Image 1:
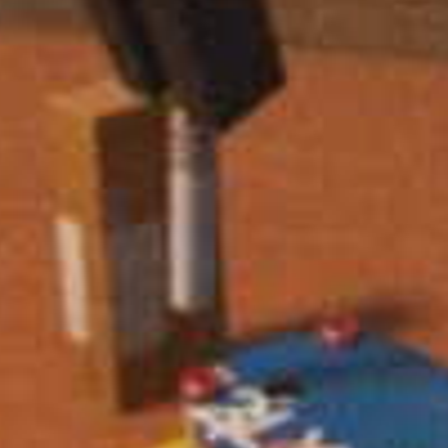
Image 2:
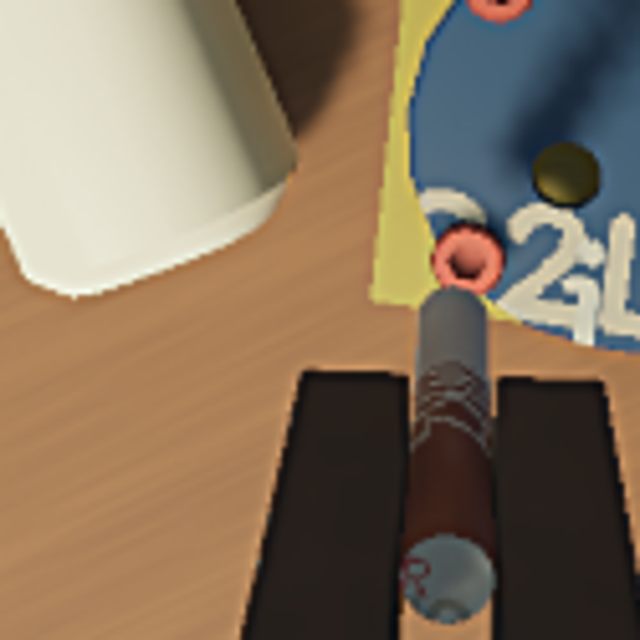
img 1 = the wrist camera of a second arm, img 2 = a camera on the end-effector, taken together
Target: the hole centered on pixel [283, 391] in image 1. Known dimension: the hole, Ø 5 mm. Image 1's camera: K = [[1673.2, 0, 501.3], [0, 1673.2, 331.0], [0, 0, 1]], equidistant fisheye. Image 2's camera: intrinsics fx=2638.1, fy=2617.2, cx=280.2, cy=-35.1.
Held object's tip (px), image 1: (192, 299)
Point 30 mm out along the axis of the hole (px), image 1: (274, 143)
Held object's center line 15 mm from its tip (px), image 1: (194, 176)
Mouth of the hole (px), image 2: (566, 176)
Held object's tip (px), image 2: (453, 319)
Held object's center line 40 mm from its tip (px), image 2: (447, 553)
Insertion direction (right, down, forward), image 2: [0.17, -0.18, 0.97]
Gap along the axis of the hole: 11.9 mm
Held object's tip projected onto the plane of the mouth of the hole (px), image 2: (470, 268)
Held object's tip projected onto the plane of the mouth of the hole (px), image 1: (199, 393)

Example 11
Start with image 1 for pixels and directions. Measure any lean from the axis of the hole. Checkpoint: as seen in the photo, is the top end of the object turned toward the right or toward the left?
right

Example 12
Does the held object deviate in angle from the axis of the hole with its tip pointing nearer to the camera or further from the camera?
Further

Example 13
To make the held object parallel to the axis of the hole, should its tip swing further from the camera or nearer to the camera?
Nearer

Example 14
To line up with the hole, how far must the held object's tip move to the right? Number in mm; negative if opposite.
9.6

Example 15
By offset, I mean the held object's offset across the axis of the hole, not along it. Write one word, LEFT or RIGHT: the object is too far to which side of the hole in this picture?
LEFT
